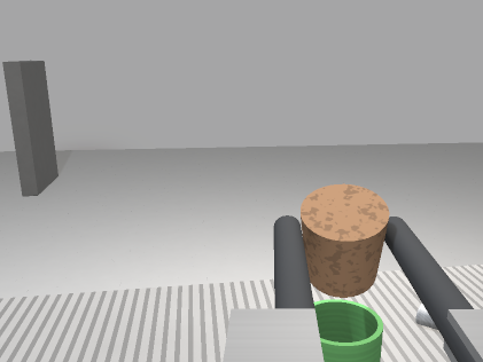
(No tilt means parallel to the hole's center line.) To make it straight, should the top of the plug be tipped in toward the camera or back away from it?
It should be tipped 21.8 degrees back away from the camera.
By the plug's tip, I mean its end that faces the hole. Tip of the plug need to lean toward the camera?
Yes
